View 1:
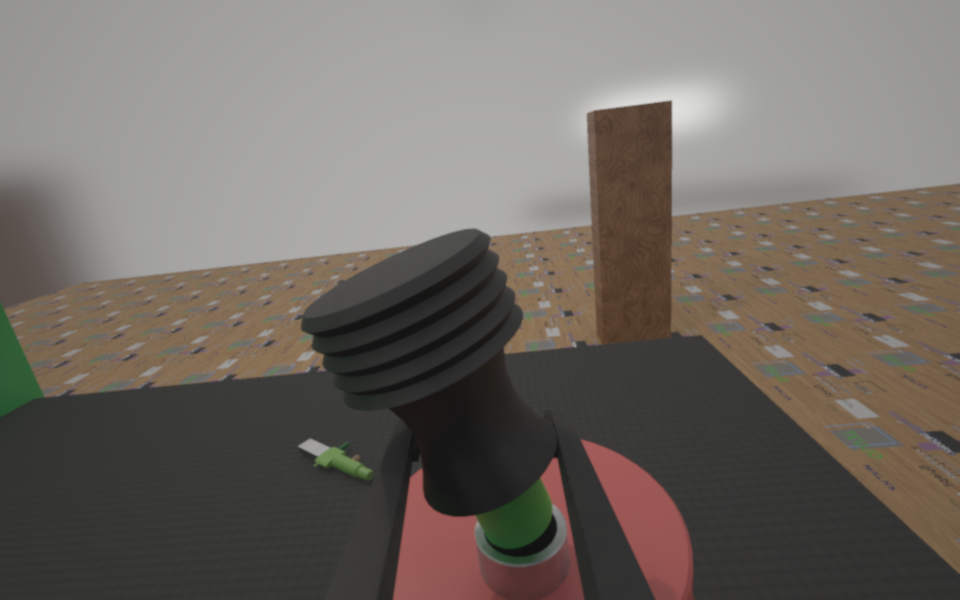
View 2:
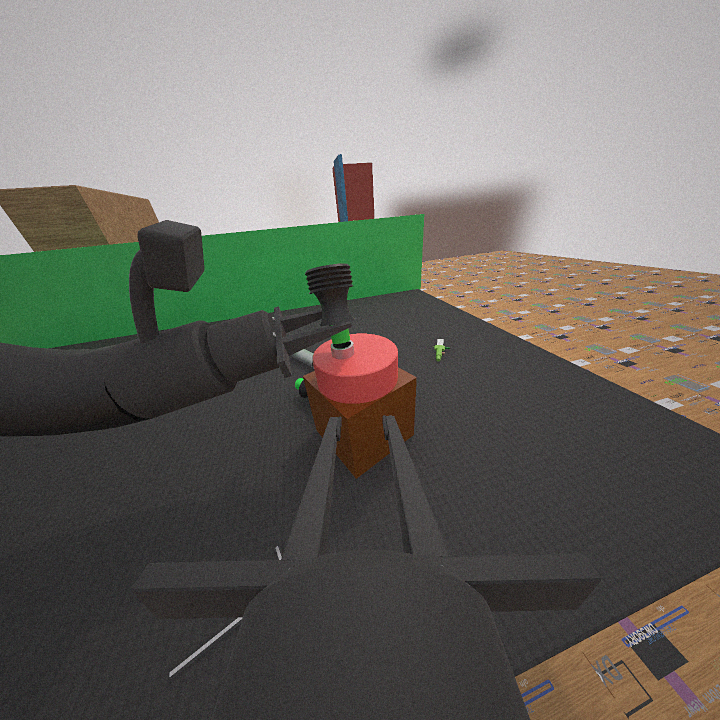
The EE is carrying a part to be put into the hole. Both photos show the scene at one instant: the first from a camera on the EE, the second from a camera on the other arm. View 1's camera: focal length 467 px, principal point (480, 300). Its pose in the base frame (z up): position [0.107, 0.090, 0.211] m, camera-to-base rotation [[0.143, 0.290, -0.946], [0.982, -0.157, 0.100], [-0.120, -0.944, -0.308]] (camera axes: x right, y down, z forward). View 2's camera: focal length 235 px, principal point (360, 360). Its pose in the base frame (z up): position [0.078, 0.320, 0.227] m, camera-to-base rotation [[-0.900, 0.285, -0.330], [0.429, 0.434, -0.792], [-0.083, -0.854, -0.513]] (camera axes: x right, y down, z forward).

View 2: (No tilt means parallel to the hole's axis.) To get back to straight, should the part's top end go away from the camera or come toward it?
Toward
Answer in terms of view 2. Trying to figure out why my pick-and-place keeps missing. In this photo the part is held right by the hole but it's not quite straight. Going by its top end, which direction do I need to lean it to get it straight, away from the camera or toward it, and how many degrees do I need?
Toward the camera, 16°
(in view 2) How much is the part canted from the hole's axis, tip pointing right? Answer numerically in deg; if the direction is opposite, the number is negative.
3
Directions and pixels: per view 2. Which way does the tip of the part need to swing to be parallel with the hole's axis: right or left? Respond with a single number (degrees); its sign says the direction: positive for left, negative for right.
3
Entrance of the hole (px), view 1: (520, 526)
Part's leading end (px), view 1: (519, 518)
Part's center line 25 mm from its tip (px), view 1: (481, 445)
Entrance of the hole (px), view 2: (341, 344)
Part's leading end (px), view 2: (341, 341)
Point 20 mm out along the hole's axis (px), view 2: (339, 326)
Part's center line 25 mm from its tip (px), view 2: (337, 318)
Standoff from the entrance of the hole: 2.8 mm
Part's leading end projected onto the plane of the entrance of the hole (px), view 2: (341, 344)
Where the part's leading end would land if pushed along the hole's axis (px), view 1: (520, 526)
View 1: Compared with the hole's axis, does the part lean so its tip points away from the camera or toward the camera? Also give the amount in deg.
0°
